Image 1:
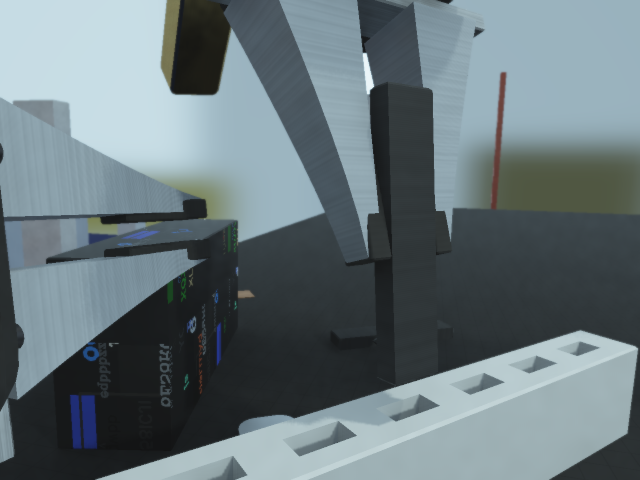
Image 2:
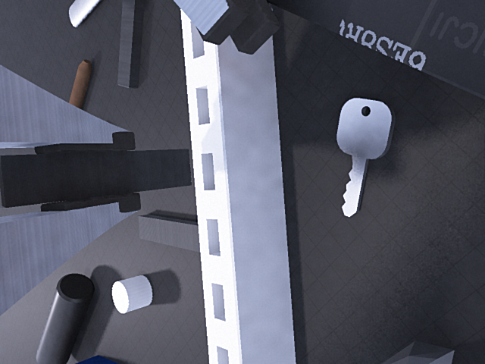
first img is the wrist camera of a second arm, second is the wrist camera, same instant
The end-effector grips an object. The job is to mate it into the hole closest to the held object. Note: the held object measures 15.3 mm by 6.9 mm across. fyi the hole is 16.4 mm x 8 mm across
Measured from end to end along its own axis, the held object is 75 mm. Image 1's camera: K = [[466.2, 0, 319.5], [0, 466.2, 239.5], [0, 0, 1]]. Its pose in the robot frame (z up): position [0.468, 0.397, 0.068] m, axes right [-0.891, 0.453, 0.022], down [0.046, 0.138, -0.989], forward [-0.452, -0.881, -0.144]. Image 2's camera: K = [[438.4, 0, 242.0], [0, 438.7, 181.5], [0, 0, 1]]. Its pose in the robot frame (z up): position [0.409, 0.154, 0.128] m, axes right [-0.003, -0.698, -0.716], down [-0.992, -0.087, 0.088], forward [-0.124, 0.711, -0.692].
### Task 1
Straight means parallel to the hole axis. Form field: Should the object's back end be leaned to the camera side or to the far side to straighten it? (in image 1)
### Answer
The back end should be leaned 4° to the camera side.
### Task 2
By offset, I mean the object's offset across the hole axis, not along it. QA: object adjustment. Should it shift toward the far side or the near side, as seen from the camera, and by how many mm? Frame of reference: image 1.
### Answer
Far side, 3.4 mm
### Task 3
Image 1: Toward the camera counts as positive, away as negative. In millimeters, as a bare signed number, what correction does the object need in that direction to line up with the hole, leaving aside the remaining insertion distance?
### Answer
-3.4
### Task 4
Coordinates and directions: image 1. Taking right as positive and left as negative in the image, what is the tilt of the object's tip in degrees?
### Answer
4°
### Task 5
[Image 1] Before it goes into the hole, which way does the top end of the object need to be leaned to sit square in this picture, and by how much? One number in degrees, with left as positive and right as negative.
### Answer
-4°
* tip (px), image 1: [408, 376]
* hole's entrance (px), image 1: [408, 407]
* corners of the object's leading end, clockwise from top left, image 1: [381, 379], [419, 368], [434, 373], [395, 386]
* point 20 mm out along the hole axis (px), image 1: [412, 337]
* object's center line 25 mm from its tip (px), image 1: [406, 283]
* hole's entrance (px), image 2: [208, 171]
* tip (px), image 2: [185, 167]
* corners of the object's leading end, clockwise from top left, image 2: [180, 151], [188, 150], [191, 183], [183, 183]
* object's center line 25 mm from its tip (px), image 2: [137, 171]
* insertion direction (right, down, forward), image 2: [0.72, -0.09, 0.69]
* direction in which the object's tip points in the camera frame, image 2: [0.64, -0.08, 0.76]
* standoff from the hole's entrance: 10.2 mm
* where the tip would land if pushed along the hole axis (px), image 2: [204, 165]
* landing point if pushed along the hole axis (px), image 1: [406, 412]
